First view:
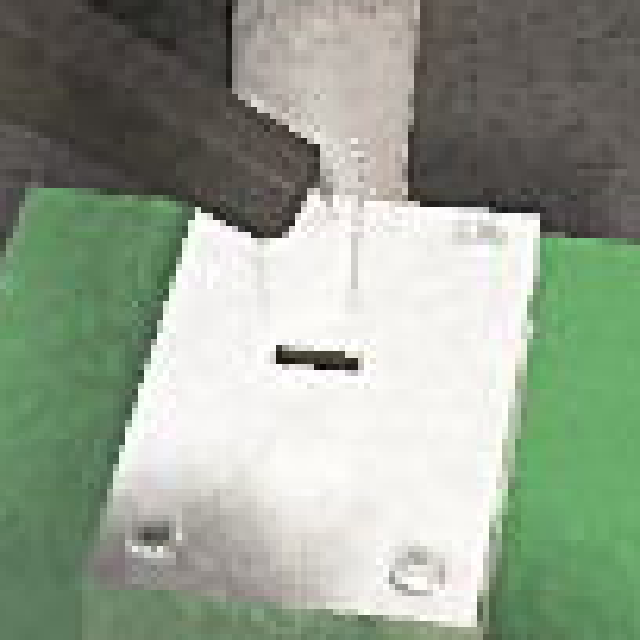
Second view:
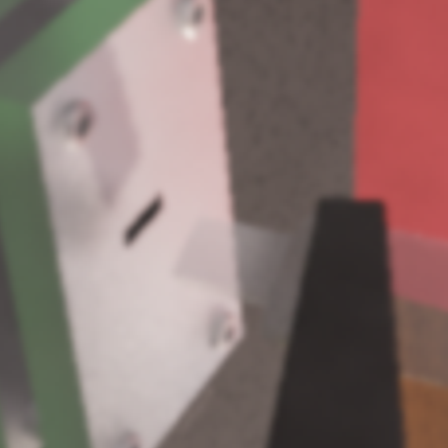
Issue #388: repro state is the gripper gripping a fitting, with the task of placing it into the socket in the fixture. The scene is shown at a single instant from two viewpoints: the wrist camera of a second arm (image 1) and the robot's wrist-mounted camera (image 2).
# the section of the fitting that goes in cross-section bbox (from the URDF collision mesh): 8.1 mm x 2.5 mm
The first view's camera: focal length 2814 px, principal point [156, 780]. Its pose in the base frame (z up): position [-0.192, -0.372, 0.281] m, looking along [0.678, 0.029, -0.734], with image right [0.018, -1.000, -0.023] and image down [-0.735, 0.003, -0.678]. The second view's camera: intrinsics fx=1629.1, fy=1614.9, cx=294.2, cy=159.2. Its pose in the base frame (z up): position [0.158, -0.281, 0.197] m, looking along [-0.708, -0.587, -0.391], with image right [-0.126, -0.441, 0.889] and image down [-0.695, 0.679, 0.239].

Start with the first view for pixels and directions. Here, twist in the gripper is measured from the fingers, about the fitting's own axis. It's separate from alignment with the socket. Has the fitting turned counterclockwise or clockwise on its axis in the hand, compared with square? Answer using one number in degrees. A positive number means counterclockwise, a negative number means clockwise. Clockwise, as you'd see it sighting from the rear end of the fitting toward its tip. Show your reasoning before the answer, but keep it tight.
Across its tip, its midline runs from [268, 324] to [348, 315]
Square in the fingers, that would run from [269, 311] to [347, 328]
So it's rolled about 30° counterclockwise
Final answer: +30
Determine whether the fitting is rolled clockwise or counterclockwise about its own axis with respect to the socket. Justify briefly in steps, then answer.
Across its tip, its midline runs from [268, 324] to [348, 315]
Matched to the socket, that would run from [268, 314] to [349, 324]
So it's rolled about 22° counterclockwise
Final answer: Counterclockwise
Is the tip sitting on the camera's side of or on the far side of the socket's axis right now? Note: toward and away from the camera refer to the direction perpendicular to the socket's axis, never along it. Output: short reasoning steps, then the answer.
The first view: tip at [308, 319], socket at [317, 359]
The second view: tip at [187, 249], socket at [143, 220]
Let g be the gap along the axis, d the offset away from the first view's camera, and s the offset to the right in the first view
s ≈ -0.9 mm
In the first view it looks 3.7 mm out along the axis: 0.78 g + 0.63 d = 3.7
In the second view it looks 5.8 mm out along the axis: 0.89 g - 0.37 d + 0.28 s = 5.8
Solving: g = 6.1 mm, d = -1.7 mm
Final answer: Camera's side
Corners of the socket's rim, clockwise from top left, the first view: [276, 345], [363, 354], [359, 373], [271, 364]
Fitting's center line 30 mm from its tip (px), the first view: [325, 36]
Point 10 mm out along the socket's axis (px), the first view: [319, 275]
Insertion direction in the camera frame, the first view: [0.02, 0.68, 0.73]
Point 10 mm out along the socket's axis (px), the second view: [219, 242]
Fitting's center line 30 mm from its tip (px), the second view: [431, 308]
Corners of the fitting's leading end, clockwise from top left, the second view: [198, 216], [203, 226], [177, 282], [170, 272]
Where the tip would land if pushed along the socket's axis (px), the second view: [142, 235]
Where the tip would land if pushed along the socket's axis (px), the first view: [307, 370]
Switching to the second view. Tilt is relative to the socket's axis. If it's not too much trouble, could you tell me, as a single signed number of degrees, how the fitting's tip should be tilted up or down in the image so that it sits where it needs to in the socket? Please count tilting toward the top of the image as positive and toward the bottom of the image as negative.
+3°
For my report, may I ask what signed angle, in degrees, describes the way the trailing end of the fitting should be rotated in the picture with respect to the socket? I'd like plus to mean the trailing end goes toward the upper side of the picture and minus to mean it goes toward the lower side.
-3°
